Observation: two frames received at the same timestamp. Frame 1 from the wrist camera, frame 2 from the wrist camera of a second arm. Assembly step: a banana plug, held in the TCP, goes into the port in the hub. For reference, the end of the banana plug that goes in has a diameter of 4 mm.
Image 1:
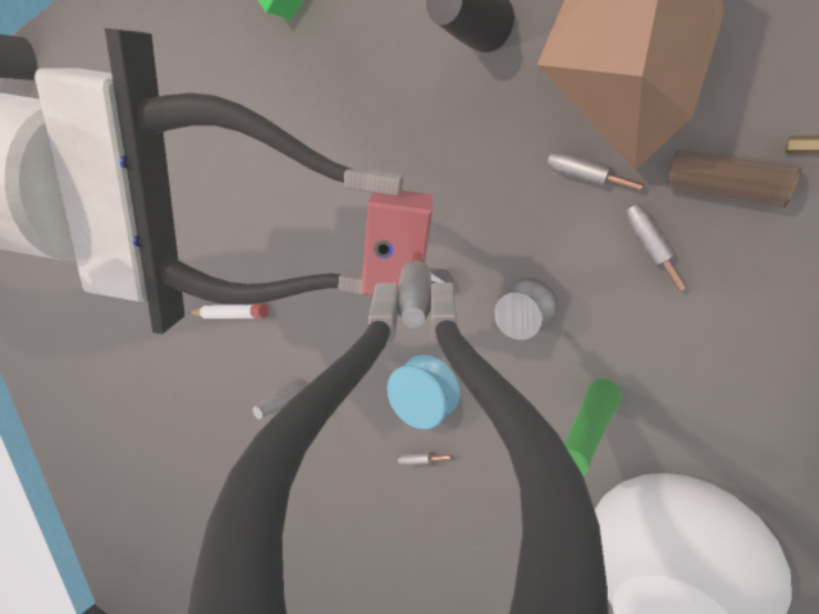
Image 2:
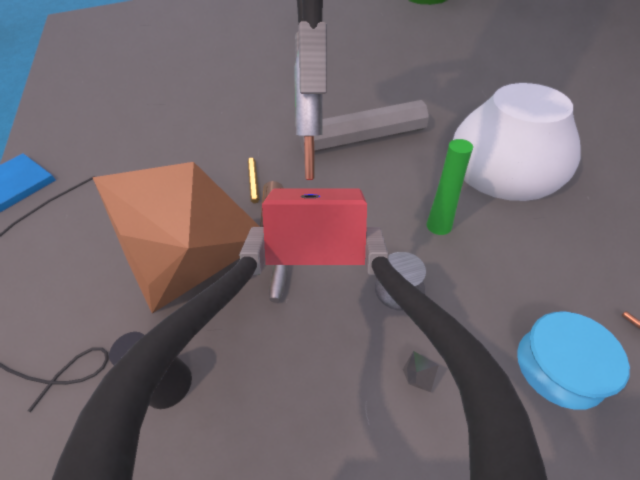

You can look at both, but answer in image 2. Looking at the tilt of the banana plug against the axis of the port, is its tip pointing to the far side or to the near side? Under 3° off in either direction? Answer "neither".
neither
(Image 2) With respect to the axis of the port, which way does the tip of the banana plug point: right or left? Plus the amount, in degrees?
0°
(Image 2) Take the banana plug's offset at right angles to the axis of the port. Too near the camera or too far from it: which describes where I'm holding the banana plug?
Too far from it.
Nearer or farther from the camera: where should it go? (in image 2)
nearer
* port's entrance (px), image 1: [383, 249]
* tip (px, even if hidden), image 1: [417, 255]
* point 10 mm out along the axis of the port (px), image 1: [381, 258]
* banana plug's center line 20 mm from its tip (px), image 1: [415, 277]
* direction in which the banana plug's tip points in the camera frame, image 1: [0.02, -0.47, 0.88]
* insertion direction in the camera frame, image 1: [0.02, -0.47, 0.88]
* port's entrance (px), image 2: [310, 196]
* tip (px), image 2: [309, 179]
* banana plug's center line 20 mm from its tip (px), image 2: [309, 129]
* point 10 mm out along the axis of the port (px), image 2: [309, 170]
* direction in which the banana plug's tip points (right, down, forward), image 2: [0.00, 0.94, 0.34]
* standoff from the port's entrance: 4.2 mm
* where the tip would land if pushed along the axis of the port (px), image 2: [309, 189]
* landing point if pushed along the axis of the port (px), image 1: [417, 251]
